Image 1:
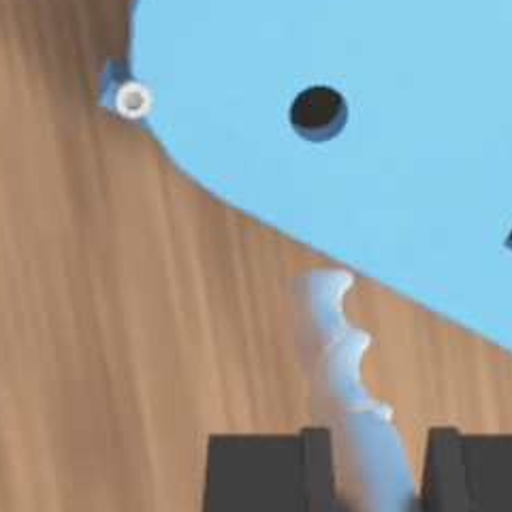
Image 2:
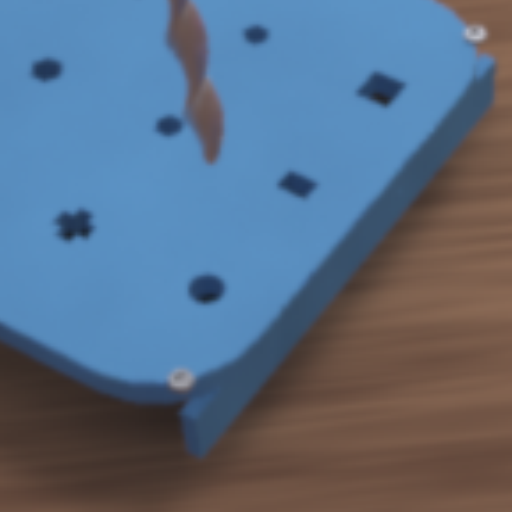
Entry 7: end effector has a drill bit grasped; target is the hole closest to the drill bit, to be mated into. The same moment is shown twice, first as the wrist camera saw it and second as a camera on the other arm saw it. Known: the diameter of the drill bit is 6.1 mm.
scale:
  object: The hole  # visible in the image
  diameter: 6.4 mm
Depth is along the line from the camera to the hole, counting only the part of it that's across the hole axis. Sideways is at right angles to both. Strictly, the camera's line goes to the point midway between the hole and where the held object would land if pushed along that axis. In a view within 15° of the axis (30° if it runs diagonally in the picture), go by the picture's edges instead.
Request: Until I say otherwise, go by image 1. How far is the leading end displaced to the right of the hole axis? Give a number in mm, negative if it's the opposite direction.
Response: -7
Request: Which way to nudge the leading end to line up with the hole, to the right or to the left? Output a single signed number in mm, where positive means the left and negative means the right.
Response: -7
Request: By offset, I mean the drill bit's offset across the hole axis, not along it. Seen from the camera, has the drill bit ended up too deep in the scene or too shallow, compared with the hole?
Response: Too deep
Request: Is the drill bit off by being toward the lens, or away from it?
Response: Away from the lens, 2 mm.
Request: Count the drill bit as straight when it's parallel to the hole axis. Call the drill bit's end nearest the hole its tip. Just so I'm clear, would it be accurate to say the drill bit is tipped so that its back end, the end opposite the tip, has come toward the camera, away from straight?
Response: Yes
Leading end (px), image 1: (318, 285)
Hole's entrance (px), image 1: (318, 114)
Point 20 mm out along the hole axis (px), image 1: (346, 169)
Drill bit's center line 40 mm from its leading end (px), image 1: (363, 474)
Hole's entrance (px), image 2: (206, 288)
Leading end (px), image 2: (210, 149)
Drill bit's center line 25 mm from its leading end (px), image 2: (183, 28)
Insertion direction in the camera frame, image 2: [0.00, 0.58, 0.82]
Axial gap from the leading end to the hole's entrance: 38 mm
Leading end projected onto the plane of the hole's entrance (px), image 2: (232, 312)
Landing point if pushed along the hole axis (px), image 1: (271, 158)
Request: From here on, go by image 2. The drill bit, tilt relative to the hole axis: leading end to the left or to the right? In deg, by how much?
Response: Right, 3°
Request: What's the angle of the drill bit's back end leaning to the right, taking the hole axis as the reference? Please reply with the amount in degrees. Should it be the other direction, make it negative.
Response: -3
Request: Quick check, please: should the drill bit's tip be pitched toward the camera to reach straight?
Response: Yes
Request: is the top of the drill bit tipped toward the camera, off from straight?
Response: yes
